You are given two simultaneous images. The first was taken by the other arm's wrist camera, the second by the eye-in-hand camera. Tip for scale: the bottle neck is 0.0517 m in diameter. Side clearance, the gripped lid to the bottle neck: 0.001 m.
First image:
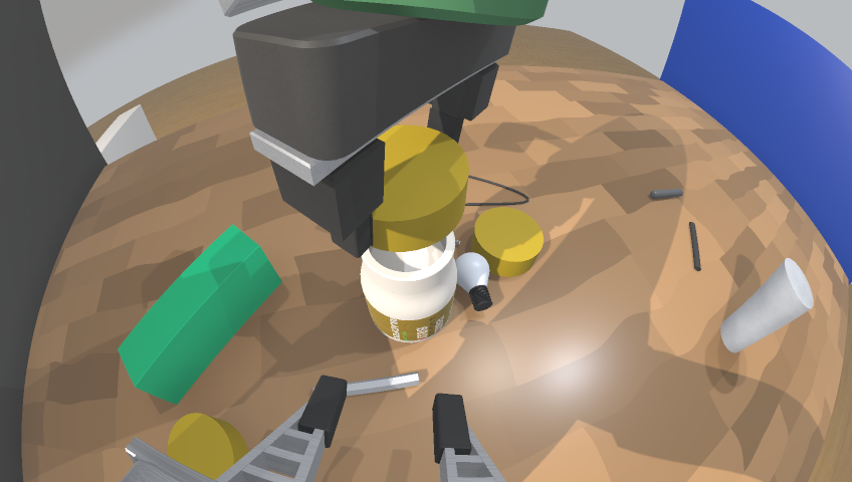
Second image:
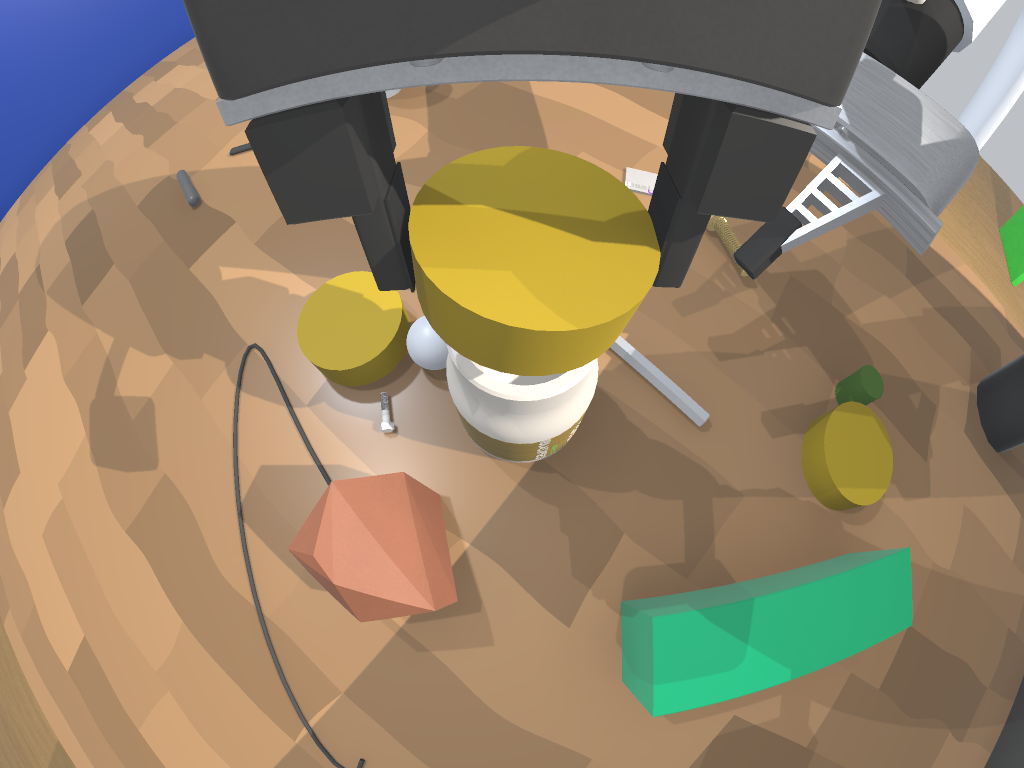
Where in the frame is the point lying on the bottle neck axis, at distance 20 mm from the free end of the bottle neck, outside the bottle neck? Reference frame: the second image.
(525, 289)
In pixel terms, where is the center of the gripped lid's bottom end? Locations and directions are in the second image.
(526, 276)
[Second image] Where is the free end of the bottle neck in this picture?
(524, 324)
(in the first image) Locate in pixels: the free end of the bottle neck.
(407, 238)
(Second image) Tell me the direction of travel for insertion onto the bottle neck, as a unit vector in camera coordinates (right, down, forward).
[0.01, 0.37, 0.93]
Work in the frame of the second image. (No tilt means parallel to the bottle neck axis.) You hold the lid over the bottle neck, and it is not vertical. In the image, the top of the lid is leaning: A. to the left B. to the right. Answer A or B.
B
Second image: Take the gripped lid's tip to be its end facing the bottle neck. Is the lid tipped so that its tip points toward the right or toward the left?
Its tip points toward the left.
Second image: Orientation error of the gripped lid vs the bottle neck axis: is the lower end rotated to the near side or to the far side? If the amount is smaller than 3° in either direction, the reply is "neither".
neither
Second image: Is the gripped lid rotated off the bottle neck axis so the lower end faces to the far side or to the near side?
near side
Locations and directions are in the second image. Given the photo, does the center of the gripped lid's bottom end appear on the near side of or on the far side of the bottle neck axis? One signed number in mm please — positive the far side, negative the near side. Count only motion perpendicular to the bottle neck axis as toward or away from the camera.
-1.3
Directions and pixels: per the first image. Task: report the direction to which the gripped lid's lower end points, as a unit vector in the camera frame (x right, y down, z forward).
[0.02, 0.54, 0.84]
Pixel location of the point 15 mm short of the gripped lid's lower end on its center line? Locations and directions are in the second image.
(534, 239)
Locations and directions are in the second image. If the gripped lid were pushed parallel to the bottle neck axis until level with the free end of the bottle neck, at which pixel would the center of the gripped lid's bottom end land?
(524, 327)
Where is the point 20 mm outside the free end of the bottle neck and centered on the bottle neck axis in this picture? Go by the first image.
(405, 212)
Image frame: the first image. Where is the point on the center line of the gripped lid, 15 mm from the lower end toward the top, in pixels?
(400, 176)
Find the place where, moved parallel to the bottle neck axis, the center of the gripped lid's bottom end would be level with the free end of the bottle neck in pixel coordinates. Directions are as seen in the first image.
(405, 237)
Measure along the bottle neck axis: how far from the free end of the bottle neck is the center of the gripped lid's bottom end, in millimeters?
28.2 mm
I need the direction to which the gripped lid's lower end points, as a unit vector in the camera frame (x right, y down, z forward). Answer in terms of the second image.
[-0.11, 0.38, 0.92]
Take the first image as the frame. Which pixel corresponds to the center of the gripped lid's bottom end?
(403, 199)
